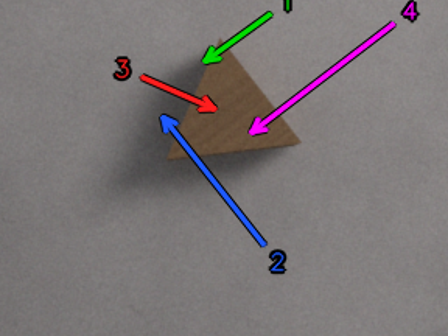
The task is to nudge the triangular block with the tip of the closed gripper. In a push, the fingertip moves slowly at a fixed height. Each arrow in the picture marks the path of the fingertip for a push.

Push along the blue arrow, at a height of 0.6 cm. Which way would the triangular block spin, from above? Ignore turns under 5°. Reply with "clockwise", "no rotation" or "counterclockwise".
clockwise
